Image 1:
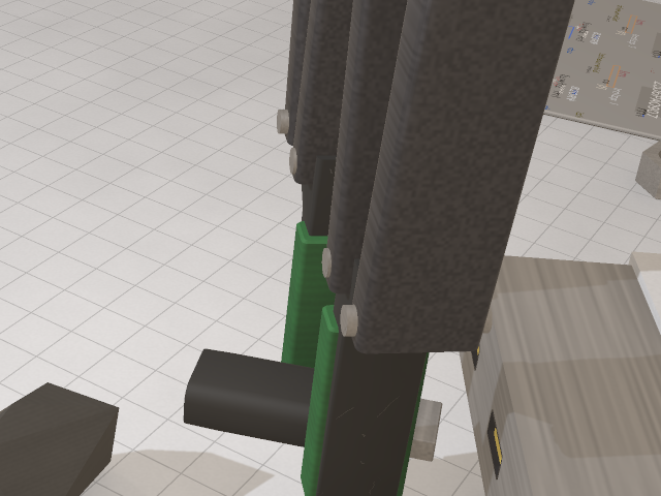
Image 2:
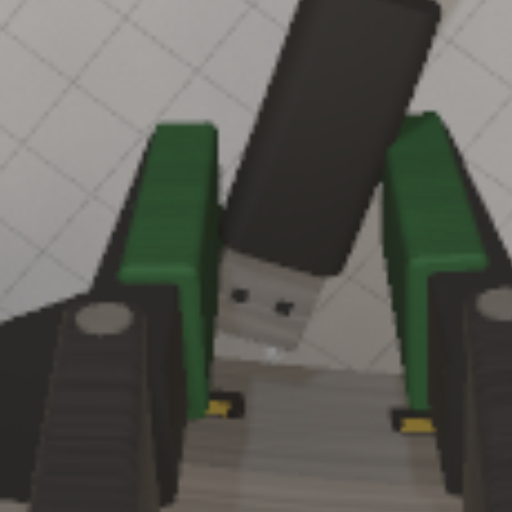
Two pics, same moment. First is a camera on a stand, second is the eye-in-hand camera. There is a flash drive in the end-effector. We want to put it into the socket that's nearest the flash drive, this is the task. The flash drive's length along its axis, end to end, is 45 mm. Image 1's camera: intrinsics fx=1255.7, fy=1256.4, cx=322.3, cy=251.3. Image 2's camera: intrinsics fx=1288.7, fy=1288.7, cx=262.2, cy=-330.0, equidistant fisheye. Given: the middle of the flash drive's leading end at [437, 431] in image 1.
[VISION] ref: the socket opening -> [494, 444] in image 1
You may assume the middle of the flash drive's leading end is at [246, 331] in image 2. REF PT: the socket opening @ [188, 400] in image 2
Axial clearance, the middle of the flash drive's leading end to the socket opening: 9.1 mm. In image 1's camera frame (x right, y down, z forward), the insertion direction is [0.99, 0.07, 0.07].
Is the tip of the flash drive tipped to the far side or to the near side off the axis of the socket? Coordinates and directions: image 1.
Near side

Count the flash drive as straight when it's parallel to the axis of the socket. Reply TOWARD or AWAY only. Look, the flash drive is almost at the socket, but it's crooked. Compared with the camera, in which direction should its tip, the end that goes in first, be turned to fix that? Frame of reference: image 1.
AWAY

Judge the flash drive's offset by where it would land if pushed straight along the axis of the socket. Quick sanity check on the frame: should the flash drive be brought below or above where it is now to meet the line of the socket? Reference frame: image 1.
Below

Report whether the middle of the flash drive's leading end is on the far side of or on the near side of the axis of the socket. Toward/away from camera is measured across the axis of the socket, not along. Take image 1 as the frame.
Far side

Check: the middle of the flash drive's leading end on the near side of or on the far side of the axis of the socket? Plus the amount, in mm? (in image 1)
Far side, 6.2 mm
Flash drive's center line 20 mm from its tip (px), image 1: [329, 411]
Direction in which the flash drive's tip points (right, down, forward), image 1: [0.98, 0.17, -0.11]
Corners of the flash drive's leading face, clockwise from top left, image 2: [198, 308], [294, 335], [295, 354], [196, 326]
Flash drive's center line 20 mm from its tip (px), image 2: [302, 190]
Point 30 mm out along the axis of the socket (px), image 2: [216, 180]
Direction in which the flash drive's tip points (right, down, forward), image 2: [-0.32, 0.95, 0.02]
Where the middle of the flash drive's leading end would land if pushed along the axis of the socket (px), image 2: [237, 393]
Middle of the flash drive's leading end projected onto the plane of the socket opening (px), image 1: [487, 435]
